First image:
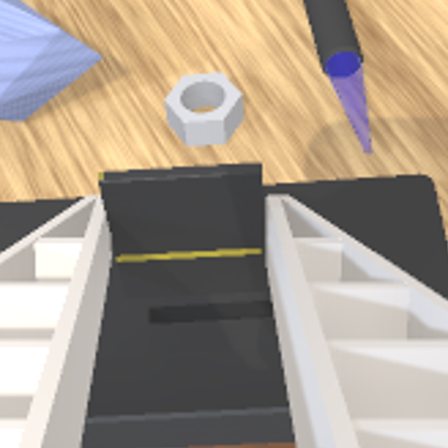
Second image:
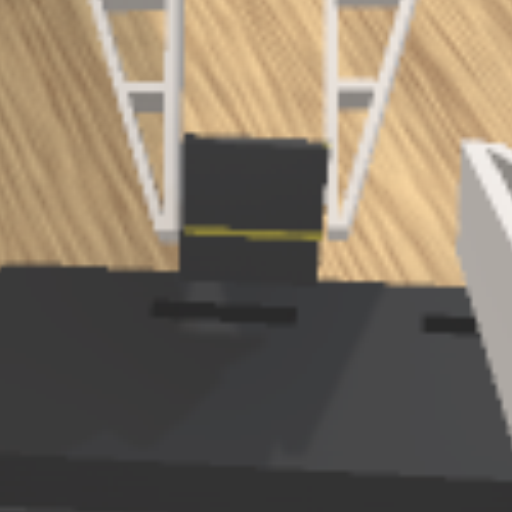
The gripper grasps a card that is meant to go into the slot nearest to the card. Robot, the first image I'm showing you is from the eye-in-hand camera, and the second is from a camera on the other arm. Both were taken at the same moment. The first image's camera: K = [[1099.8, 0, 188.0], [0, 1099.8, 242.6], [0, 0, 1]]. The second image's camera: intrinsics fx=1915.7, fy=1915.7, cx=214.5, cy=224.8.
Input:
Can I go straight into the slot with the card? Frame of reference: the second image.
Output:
No. Swing the card's back end 8 degrees to the near side, pivoting on its leading end. Shift the card 4 mm left and 2 mm to the near side. Then push it straight in.
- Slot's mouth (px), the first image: (221, 311)
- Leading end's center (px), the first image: (196, 290)
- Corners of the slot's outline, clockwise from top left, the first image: (148, 307), (294, 298), (295, 315), (148, 324)
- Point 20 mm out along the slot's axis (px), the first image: (212, 232)
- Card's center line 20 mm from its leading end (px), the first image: (186, 220)
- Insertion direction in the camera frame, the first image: [0.10, 0.69, 0.72]
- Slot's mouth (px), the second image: (224, 312)
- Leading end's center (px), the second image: (247, 279)
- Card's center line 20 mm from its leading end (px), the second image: (253, 195)
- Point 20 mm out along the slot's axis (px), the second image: (229, 242)
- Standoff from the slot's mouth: 8 mm
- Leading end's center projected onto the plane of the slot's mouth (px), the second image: (245, 306)
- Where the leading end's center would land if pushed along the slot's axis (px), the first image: (200, 319)
